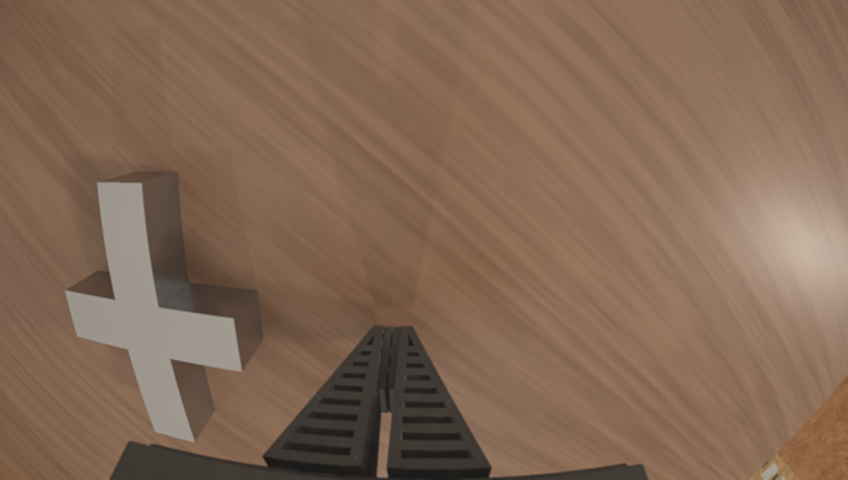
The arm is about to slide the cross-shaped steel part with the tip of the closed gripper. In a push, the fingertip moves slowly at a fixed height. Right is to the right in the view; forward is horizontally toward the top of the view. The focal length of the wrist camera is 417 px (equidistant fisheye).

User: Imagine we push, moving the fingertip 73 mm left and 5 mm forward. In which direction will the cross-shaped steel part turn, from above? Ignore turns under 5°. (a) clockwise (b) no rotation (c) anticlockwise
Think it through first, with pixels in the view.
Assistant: The push goes from (393, 339) to (188, 316).
In the view, it goes mostly left.
The center of mass is at (157, 316). Projected to the push's height, it's at (161, 312).
The push's line passes through the center of mass.
Pushing left, through the center of mass, slides it with almost no turn.
Answer: b
